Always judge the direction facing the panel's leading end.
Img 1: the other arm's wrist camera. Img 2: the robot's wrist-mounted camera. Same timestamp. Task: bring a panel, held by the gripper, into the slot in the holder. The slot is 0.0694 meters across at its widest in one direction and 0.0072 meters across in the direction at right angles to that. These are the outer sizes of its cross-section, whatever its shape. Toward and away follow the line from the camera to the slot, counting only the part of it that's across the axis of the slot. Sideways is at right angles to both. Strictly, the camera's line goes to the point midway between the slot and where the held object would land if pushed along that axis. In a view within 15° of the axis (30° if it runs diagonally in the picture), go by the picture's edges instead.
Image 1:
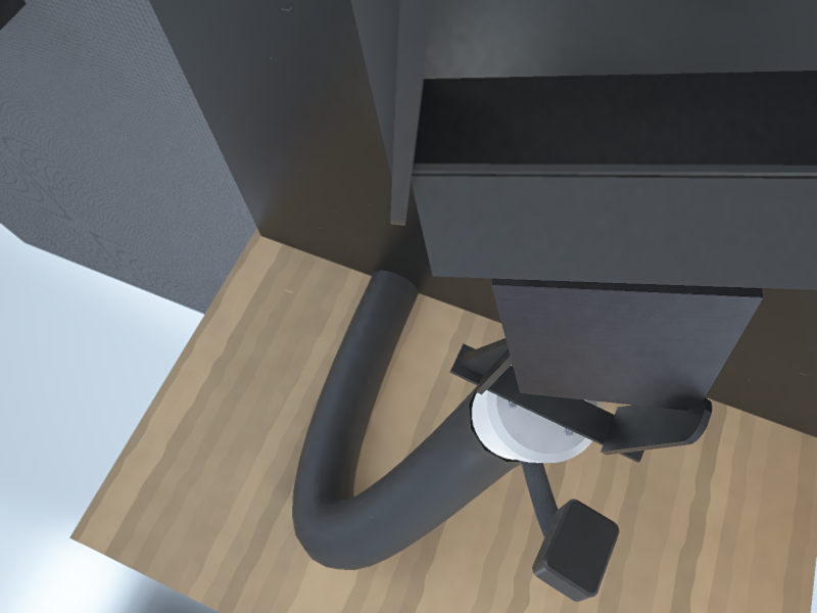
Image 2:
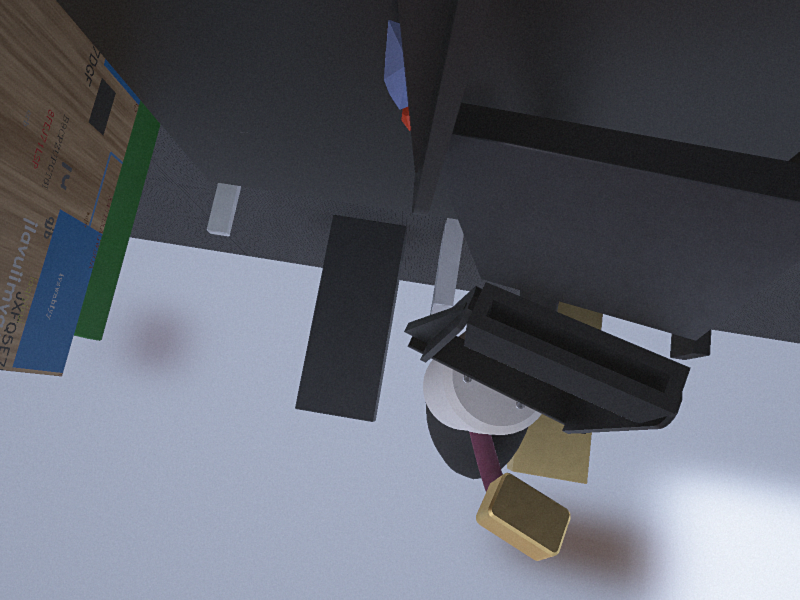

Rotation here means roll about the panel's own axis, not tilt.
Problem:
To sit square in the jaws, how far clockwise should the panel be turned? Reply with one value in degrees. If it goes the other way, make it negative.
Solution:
15
